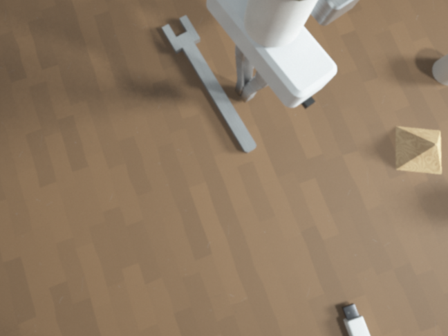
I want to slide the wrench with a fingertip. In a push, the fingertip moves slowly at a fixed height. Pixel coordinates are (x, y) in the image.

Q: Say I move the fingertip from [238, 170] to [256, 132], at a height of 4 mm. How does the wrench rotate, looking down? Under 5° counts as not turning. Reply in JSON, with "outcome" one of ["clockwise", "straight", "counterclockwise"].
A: {"outcome": "counterclockwise"}
